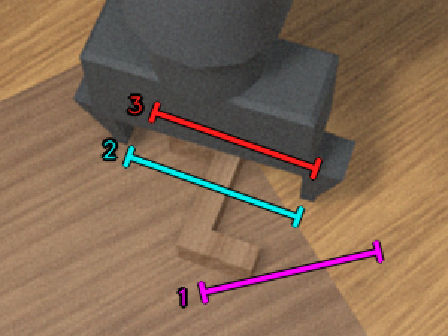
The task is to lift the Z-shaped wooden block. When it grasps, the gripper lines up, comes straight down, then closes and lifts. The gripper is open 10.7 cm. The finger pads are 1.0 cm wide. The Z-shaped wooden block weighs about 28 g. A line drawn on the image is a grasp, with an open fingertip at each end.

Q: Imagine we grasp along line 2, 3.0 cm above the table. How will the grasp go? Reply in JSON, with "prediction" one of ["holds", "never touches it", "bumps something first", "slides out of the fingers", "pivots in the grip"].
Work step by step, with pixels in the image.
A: Open fingertips: (128, 156) and (298, 216)
Way in: clear.
Between the pads: nothing. They close 0.9 cm short of it.
Answer: {"prediction": "never touches it"}
